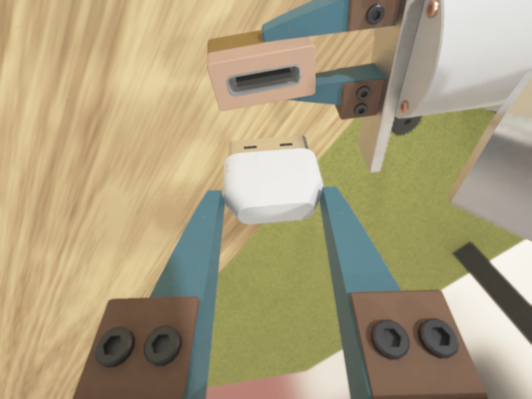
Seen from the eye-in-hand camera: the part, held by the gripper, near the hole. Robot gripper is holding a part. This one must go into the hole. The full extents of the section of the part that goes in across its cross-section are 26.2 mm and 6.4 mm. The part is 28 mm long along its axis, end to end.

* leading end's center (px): (267, 144)
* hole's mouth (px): (264, 80)
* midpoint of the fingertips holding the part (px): (271, 195)
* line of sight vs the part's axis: 43 degrees
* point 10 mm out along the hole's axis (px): (268, 94)
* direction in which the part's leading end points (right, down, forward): [-0.10, -0.79, 0.60]
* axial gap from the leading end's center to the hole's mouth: 24.8 mm
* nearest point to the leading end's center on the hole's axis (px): (274, 117)
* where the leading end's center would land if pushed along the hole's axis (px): (259, 106)
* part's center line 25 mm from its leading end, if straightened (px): (279, 200)

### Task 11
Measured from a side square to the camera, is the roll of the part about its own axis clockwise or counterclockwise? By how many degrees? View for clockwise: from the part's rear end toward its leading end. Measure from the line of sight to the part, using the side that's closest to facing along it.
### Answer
clockwise, 4 degrees

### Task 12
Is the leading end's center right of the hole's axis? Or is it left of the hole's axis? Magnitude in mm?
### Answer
left, 4.2 mm

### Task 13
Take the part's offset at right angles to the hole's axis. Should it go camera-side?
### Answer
Yes.

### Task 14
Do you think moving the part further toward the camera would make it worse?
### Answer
No

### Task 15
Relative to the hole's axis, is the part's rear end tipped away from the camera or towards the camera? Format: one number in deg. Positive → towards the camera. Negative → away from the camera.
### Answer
-4

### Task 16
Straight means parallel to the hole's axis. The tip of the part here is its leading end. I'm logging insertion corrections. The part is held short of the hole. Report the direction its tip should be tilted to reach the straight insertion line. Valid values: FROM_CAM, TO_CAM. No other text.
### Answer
FROM_CAM
